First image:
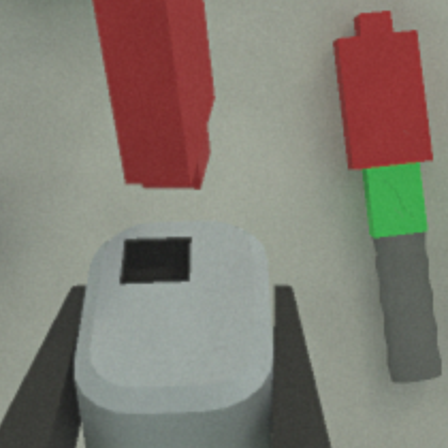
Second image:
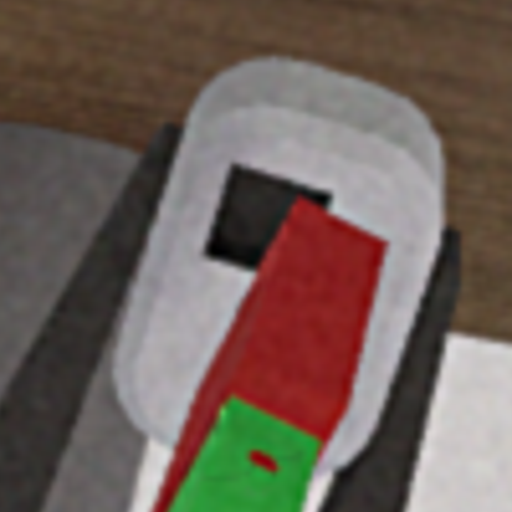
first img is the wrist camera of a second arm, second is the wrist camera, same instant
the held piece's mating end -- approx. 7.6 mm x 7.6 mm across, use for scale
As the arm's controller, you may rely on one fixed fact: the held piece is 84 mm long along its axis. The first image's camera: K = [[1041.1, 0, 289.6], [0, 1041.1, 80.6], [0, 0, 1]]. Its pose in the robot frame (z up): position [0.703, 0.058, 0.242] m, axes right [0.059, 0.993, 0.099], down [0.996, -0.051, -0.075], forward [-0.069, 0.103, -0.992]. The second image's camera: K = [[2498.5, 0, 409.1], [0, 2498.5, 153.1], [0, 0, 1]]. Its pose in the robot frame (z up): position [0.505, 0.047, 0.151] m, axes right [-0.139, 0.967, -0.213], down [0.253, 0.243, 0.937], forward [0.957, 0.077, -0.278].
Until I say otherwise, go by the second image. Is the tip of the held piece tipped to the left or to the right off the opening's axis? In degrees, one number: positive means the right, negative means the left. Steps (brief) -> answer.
Tip at (299, 289)
30 mm back along its center line: (248, 455)
If it were straight, that would be at (274, 453)
The difference has a component of 26.2 px to the left
At about 14.28 px/mm, that's 26.2 / 14.28 = 1.8 mm
Its tail end leans asin(1.8 / 30) = 3° that way, so its tip points to the right
So: 3
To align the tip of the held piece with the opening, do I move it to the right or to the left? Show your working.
Tip at (299, 289), opening at (267, 225)
Gap along the axis ≈ 13.9 mm
Pushed straight in, it lands at (309, 228)
Its miss has a component of 41.9 px to the right
Scale that way ≈ 11.56 px/mm
Offset = 41.9 / 11.56 = 3.6 mm
So: Left
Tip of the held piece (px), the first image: (177, 171)
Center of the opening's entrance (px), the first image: (156, 259)
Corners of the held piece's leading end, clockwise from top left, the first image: (154, 153), (211, 154), (201, 190), (142, 189)
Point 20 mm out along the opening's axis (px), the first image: (145, 136)
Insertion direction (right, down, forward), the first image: [0.00, 0.86, 0.52]
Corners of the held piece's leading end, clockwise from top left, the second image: (278, 230), (362, 272), (321, 347), (238, 306)
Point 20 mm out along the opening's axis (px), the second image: (249, 316)
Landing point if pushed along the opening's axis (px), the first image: (183, 254)
